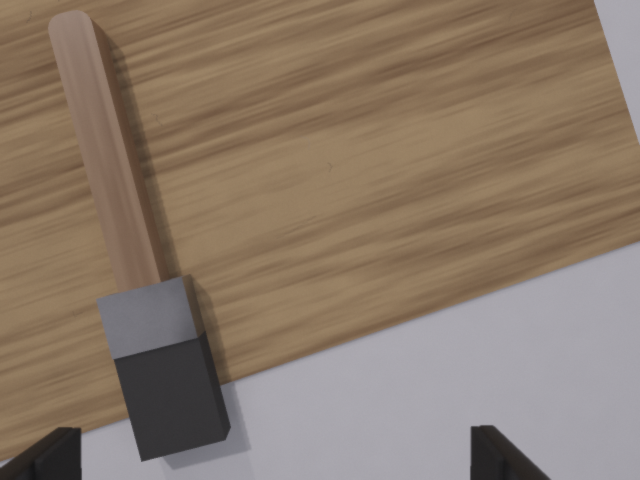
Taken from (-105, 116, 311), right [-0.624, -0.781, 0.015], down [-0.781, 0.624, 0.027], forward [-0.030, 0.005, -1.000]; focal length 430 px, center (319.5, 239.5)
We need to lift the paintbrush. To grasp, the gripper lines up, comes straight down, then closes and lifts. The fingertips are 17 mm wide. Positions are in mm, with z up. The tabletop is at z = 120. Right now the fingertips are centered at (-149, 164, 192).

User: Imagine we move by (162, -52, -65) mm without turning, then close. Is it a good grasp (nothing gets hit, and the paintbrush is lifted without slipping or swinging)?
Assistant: No

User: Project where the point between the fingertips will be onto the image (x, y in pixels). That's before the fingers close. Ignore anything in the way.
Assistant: (144, 0)

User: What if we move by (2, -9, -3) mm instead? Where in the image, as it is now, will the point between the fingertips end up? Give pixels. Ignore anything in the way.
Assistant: (298, 426)

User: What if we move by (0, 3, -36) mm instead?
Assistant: (279, 407)

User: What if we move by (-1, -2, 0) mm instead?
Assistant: (283, 453)

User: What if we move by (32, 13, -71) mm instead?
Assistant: (222, 333)

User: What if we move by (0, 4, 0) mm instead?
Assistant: (267, 463)

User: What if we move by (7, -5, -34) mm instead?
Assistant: (284, 381)
